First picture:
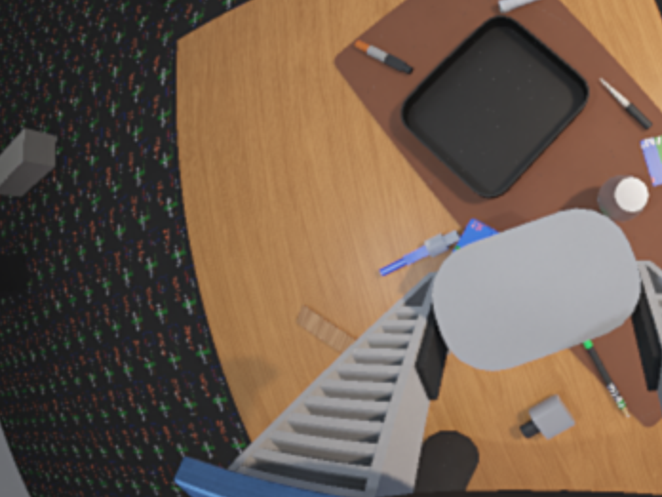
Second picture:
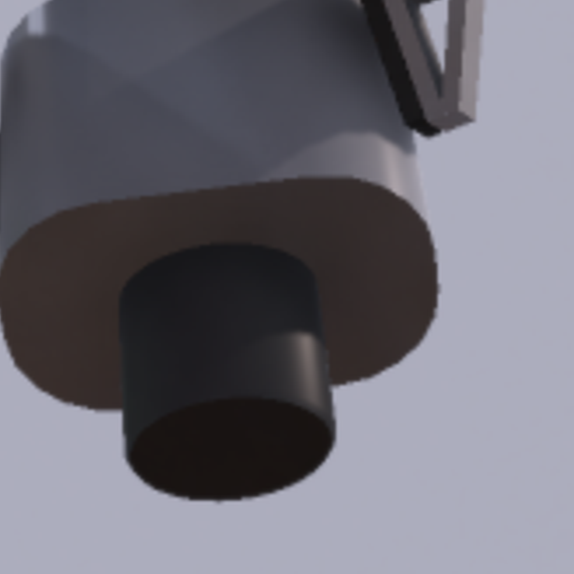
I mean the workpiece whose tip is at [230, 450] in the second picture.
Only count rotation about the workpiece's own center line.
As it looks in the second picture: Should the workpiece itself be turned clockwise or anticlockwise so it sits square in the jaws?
anticlockwise

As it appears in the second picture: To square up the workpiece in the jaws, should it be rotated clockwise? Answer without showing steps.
no

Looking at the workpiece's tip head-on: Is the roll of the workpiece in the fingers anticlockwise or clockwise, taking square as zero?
clockwise

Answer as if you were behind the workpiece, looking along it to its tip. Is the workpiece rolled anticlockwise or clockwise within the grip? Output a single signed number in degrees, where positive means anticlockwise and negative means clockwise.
17
